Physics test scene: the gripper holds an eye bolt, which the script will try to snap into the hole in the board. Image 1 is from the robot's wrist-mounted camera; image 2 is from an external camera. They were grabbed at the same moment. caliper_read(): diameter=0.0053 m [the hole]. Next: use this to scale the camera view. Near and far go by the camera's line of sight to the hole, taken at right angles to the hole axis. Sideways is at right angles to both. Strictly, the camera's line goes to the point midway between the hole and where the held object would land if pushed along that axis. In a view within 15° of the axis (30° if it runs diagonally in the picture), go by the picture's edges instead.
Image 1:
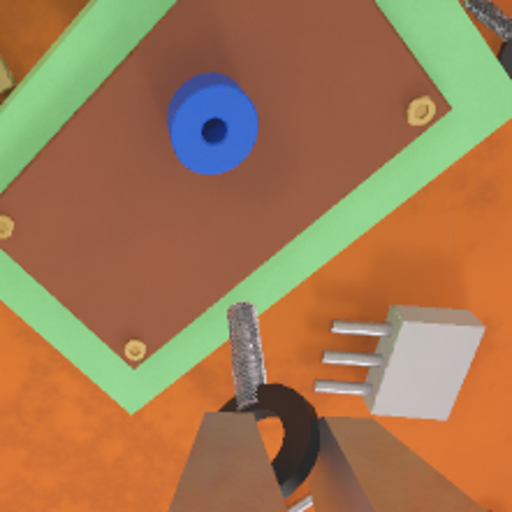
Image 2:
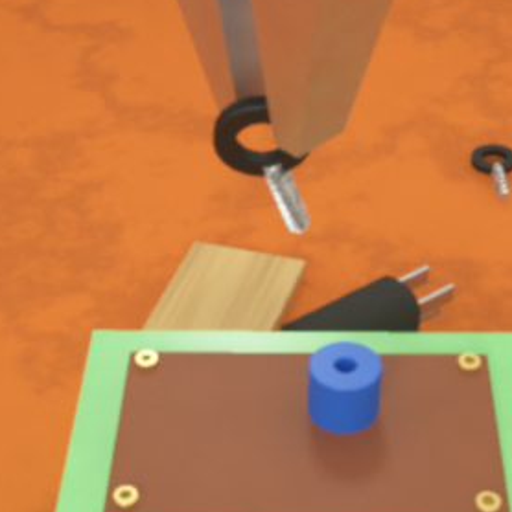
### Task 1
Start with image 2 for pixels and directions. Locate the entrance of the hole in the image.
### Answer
(345, 364)
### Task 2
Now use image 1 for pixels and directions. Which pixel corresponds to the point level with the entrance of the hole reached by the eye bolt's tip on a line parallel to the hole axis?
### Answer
(209, 212)
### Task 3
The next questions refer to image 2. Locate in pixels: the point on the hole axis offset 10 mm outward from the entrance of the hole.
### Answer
(347, 334)
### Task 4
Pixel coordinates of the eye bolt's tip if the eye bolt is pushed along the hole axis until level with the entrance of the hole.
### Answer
(296, 399)
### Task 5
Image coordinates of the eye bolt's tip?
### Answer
(298, 224)
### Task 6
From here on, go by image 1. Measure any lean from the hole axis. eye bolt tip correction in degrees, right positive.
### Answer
-9.2
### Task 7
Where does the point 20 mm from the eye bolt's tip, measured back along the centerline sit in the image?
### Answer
(253, 407)
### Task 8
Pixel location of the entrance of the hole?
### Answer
(214, 131)
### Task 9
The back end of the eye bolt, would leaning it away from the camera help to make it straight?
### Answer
No
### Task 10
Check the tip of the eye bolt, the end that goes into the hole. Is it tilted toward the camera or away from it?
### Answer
Toward the camera
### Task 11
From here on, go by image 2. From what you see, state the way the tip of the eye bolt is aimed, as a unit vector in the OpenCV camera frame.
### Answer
[0.31, 0.44, 0.84]
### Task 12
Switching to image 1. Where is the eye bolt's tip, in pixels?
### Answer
(241, 310)
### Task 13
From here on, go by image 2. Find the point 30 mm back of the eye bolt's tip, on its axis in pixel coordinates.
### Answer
(258, 126)
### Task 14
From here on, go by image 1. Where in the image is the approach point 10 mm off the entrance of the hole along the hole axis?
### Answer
(219, 142)
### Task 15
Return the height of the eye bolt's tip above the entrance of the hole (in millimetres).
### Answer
51.7 mm
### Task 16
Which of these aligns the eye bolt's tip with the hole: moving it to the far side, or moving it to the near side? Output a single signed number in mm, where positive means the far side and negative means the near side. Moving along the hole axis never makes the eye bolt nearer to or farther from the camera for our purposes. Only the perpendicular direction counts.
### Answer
-16.0
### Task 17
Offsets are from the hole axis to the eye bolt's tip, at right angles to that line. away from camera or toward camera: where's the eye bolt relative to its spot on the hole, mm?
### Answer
away from camera, 16.0 mm
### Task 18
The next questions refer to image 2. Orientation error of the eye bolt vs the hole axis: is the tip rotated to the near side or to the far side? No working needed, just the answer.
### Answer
Far side
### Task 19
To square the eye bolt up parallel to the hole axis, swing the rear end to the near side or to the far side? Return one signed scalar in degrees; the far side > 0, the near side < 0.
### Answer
16.2
